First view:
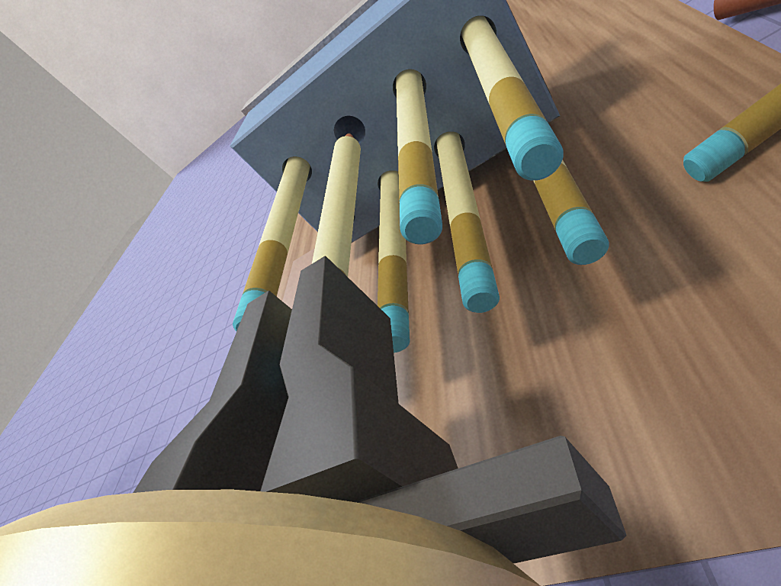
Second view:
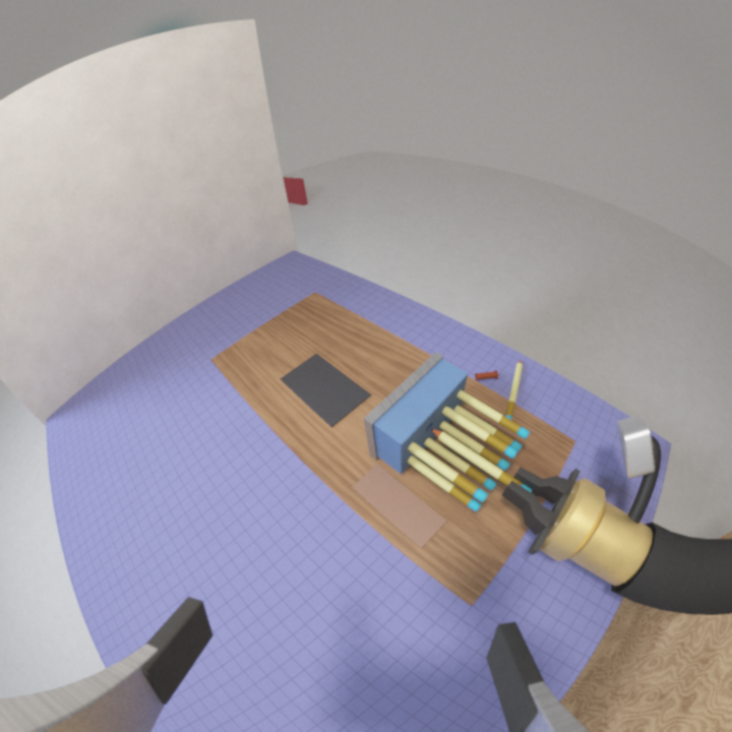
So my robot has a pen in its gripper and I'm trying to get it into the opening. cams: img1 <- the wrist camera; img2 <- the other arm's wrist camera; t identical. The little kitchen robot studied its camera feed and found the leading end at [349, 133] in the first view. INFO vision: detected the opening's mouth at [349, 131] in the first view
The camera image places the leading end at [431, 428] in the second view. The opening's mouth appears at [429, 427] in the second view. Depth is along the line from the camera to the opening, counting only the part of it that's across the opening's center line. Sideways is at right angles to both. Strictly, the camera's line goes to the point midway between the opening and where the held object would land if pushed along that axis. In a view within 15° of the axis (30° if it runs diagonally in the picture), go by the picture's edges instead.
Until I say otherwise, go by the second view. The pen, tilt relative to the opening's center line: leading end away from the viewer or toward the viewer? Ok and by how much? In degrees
0°

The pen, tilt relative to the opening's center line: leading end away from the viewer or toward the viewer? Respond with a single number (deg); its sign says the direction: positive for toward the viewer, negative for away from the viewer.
0

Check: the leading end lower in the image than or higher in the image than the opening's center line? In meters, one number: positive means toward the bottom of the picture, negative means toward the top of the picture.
0.000

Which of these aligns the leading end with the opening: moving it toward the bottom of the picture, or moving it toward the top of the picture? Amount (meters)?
0.000 m
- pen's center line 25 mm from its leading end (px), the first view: [344, 168]
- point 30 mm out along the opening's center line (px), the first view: [343, 172]
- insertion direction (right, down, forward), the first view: [0.00, -0.69, 0.72]
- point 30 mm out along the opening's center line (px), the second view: [454, 445]
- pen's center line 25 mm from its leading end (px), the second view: [452, 443]
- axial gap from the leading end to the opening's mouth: 0.002 m
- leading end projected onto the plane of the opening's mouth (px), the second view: [429, 427]
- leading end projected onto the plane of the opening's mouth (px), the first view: [350, 131]
